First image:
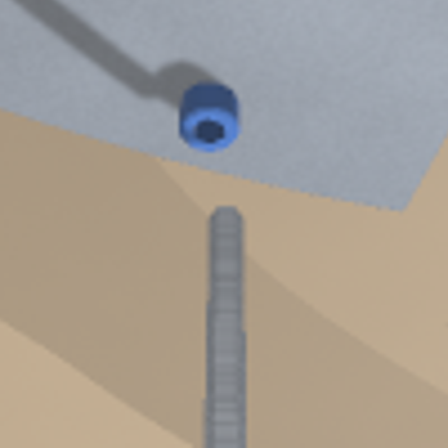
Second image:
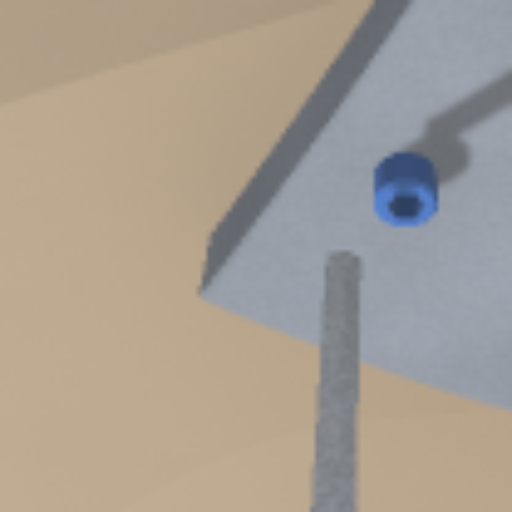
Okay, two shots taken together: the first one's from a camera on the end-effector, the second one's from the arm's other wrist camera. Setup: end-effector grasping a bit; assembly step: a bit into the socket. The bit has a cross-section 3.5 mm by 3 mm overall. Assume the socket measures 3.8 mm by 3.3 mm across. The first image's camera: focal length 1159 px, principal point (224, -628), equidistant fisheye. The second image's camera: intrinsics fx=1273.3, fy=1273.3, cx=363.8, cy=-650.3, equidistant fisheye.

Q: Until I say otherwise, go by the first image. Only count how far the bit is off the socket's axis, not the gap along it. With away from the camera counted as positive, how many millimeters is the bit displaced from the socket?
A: 5.7 mm

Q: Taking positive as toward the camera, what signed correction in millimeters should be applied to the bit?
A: +5.7 mm

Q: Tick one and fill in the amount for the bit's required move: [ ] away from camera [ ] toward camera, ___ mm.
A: Toward camera, 5.7 mm

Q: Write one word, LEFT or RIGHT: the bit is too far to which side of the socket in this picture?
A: RIGHT
